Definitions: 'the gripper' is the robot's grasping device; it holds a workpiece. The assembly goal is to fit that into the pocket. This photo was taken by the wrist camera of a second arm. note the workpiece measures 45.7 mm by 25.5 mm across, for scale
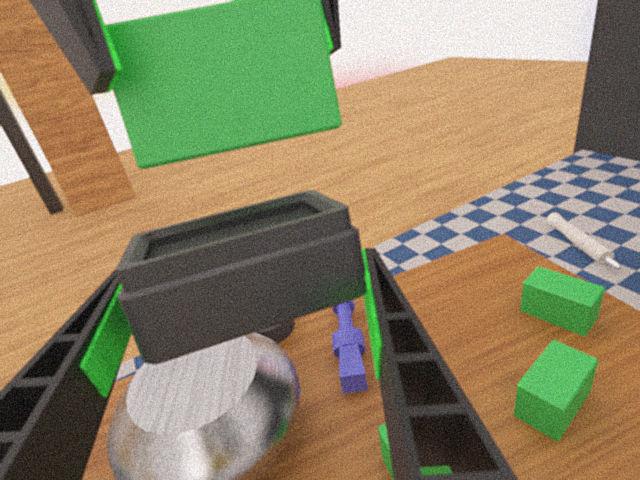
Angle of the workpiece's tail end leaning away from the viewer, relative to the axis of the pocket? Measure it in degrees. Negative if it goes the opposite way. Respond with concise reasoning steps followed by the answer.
If it were straight, the workpiece would be seen about 87° from end-on
It's seen about 88° from end-on
Its tail end leans 88 - 87 = 1° away from the viewer, so its leading end points toward the viewer
So: 1
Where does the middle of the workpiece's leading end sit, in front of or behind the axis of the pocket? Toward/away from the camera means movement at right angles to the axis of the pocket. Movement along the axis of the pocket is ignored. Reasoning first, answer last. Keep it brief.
Leading end at [245, 146], pocket at [232, 221]
Gap along the axis ≈ 18.8 mm
Pushed straight in, it lands at [262, 218]
Its miss has a component of 3.9 px toward the viewer
Scale that way ≈ 0.85 px/mm
Offset = 3.9 / 0.85 = 4.6 mm
So: in front
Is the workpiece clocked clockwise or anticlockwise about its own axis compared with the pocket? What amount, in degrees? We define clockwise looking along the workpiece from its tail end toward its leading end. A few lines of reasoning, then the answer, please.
Across its leading end, its midline runs from [156, 165] to [331, 128]
Matched to the pocket, that would run from [153, 166] to [328, 128]
So it's rolled about 10° clockwise
So: clockwise, 10 deg
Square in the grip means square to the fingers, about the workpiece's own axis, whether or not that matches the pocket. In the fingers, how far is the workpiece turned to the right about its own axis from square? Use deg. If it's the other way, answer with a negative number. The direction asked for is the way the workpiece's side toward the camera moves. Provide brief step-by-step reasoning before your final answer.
Across its leading end, its midline runs from [156, 165] to [331, 128]
Square in the fingers, that would run from [157, 166] to [314, 130]
So it's rolled about 32° to the left
So: -32
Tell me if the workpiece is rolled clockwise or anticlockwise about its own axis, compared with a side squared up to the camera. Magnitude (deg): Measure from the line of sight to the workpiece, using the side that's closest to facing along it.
clockwise, 3 deg
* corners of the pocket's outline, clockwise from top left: [147, 233], [301, 194], [328, 208], [137, 260]
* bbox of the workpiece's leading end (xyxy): [141, 128, 339, 169]
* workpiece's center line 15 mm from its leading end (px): [229, 82]
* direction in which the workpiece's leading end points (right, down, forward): [0.19, 0.94, 0.28]
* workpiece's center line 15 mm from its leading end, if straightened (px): [229, 82]
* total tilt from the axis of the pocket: 1 deg
